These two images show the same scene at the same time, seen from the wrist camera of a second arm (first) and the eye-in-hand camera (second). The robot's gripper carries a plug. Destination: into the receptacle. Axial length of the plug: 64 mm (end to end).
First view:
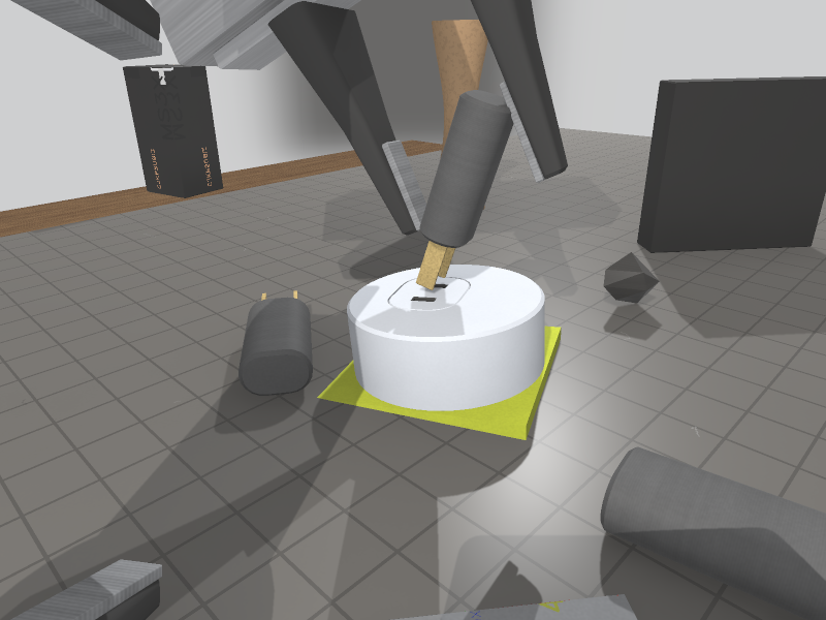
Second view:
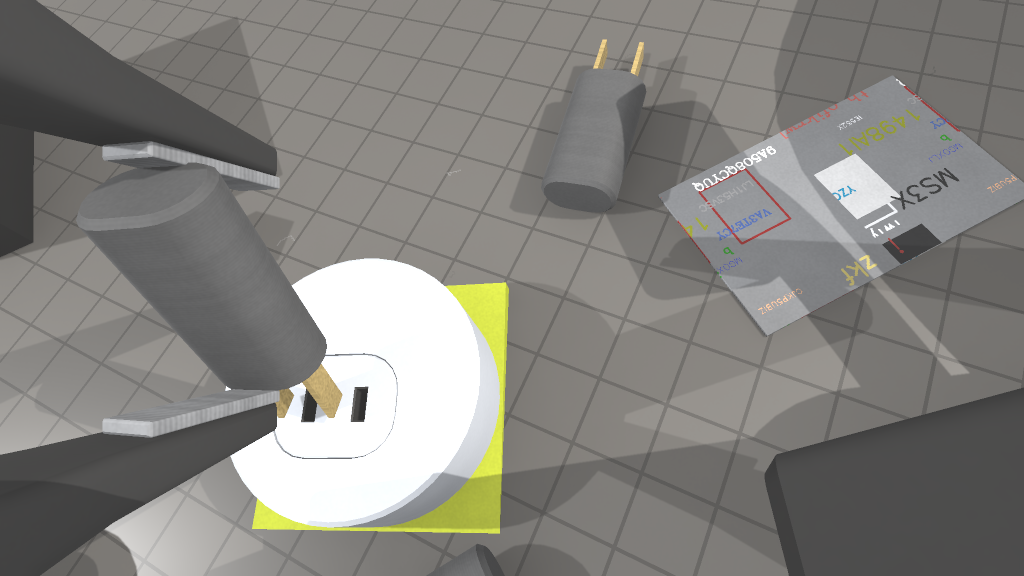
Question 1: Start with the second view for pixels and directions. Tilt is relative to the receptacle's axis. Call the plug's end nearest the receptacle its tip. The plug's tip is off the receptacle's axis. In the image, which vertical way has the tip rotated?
Down
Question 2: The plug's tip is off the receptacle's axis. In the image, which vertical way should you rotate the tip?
Up
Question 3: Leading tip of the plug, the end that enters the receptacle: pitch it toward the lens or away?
Away
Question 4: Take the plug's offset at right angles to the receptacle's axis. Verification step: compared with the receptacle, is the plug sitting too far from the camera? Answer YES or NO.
YES
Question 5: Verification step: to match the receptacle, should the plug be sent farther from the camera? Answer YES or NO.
NO
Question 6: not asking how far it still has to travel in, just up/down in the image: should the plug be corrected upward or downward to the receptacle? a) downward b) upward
b
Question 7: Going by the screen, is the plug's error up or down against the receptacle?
The error is down on the screen.
